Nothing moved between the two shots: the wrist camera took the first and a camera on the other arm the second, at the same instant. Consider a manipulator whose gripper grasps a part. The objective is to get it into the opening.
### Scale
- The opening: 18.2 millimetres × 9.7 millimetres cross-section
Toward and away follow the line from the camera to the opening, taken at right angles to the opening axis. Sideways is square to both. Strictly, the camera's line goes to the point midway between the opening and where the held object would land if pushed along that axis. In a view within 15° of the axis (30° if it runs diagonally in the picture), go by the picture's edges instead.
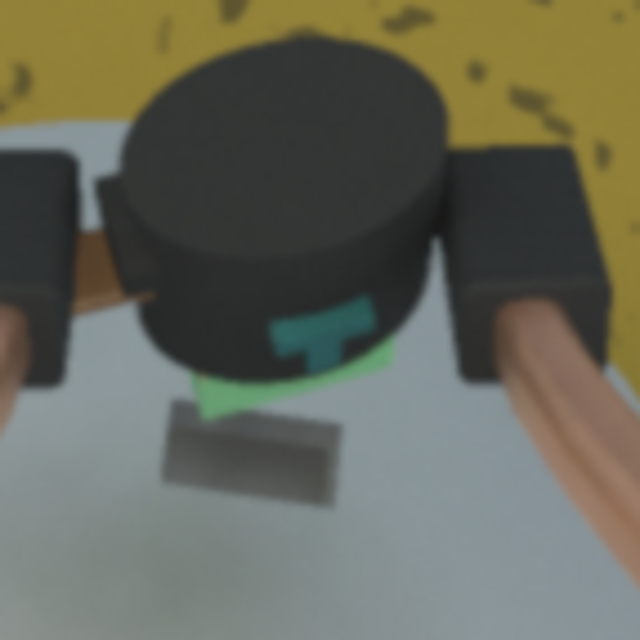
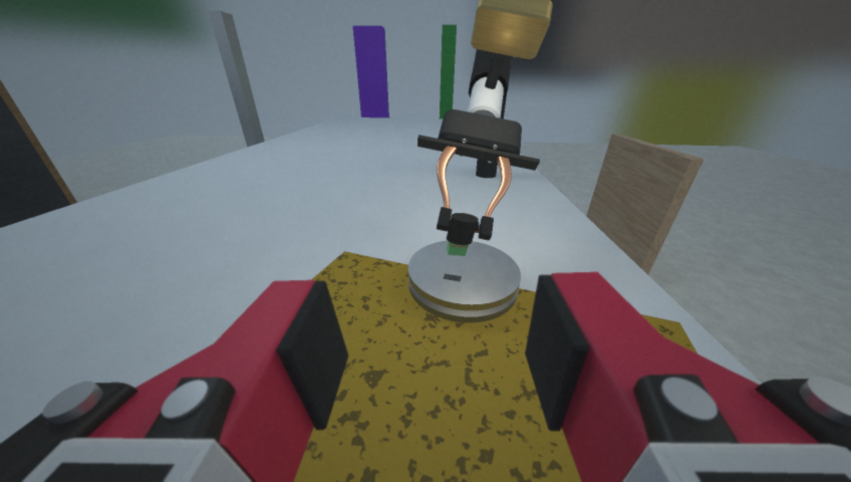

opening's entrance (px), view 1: [252, 453]
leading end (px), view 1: [283, 351]
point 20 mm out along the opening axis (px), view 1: [283, 383]
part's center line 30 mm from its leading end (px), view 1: [284, 202]
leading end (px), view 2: [455, 252]
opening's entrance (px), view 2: [452, 277]
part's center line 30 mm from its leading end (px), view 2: [462, 226]
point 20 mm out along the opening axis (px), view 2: [453, 261]
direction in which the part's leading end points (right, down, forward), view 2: [-0.16, 0.84, 0.51]
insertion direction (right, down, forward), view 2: [-0.01, 0.87, 0.49]
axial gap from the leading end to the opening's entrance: 29.7 mm
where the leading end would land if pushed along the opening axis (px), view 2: [453, 277]
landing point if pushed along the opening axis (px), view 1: [236, 459]
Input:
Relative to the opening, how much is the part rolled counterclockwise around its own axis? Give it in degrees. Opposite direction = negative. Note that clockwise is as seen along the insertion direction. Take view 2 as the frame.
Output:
23
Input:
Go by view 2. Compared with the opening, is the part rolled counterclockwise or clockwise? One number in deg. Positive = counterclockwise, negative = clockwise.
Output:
23
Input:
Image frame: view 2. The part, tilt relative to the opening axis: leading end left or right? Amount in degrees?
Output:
left, 9°
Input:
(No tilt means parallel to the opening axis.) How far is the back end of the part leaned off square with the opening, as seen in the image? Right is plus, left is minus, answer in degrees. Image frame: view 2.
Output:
9°
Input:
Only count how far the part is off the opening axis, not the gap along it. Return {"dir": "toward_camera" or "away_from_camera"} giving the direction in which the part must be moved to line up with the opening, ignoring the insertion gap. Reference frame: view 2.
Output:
{"dir": "toward_camera"}
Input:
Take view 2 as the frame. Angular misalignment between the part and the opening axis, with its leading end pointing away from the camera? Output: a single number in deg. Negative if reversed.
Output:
1
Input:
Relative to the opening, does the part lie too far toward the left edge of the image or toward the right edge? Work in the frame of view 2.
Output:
It lies too far toward the right edge.
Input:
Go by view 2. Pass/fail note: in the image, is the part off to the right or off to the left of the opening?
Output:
Off to the right
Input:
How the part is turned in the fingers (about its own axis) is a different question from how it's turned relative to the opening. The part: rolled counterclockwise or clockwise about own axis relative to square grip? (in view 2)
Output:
counterclockwise
